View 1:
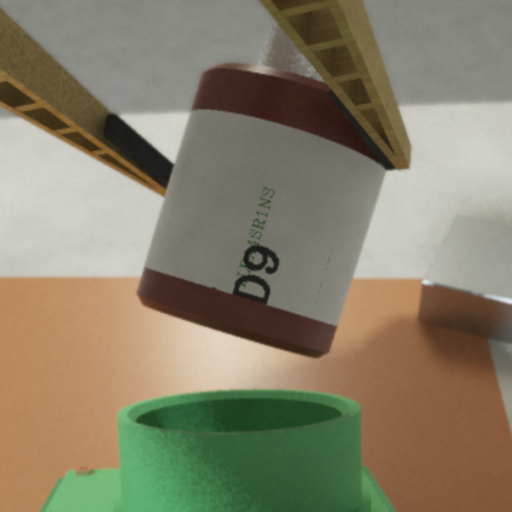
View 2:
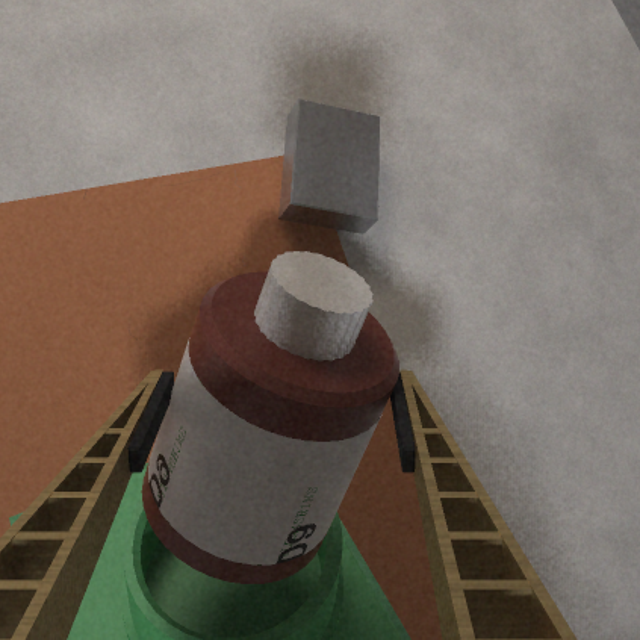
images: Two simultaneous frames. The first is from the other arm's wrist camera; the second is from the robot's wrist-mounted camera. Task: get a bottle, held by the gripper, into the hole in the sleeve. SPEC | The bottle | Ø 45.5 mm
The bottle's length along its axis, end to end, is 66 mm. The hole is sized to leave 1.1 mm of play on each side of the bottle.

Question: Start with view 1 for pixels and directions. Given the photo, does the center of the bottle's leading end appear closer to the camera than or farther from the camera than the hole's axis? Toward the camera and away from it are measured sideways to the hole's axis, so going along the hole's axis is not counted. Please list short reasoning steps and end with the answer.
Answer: View 1: leading end at x=230, y=331, hole at x=238, y=408
View 2: leading end at x=233, y=506, hole at x=234, y=537
Let g be the gap along the axis, d the offset away from view 1's camera, and s the offset to the right in view 1
s ≈ -1.3 mm
In view 1 it looks 17.6 mm out along the axis: 0.98 g + 0.18 d = 17.6
In view 2 it looks 6.9 mm out along the axis: 0.5 g + 0.8 d + 0.34 s = 6.9
Solving: g = 18.4 mm, d = -2.3 mm
So: closer
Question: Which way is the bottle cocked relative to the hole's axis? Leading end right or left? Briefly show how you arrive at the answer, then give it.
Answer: Leading end at x=230, y=331
50 mm back along its center line: x=295, y=116
If it were straight, that would be at x=222, y=104
The difference has a component of 73.9 px right
At about 4.54 px/mm, that's 73.9 / 4.54 = 16.3 mm
Its rear end leans asin(16.3 / 50) = 19° that way, so its leading end points left
So: left
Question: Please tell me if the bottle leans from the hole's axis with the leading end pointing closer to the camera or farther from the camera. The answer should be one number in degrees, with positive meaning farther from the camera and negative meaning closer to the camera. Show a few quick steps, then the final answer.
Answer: If it were straight, the bottle would be seen about 84° from end-on
It's seen about 88° from end-on
Its rear end leans 88 - 84 = 4° farther from the camera, so its leading end points closer to the camera
So: -4
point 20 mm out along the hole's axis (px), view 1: x=235, y=322
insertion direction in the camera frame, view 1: [0.04, 0.99, 0.14]
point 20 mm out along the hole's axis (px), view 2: x=235, y=492
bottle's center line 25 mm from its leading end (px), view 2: x=264, y=428
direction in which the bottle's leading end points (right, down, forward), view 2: [-0.33, 0.87, 0.37]
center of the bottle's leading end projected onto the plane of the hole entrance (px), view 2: x=233, y=546
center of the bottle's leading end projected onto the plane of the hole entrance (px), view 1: x=232, y=410
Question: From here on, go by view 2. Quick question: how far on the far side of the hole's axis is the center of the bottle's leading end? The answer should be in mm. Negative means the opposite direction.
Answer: -2.6
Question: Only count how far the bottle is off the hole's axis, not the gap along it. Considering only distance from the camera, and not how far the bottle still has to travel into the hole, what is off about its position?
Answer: It is too close to the camera
